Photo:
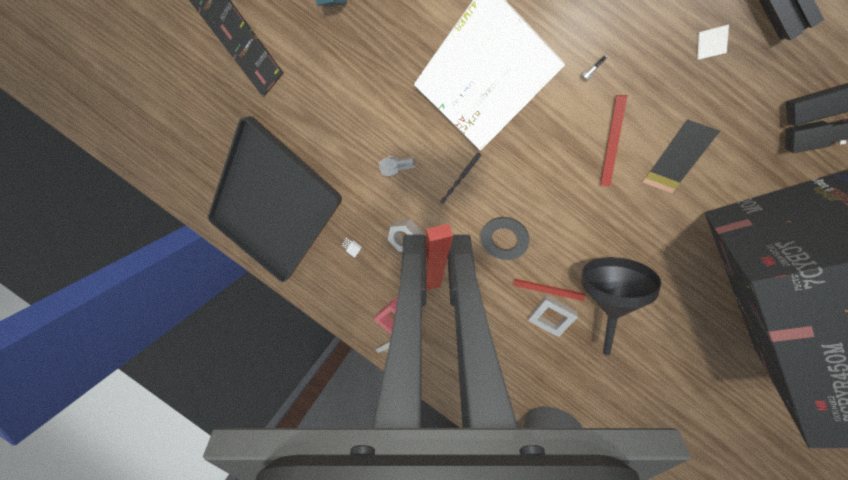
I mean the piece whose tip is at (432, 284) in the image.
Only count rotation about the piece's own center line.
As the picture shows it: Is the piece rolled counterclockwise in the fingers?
Yes
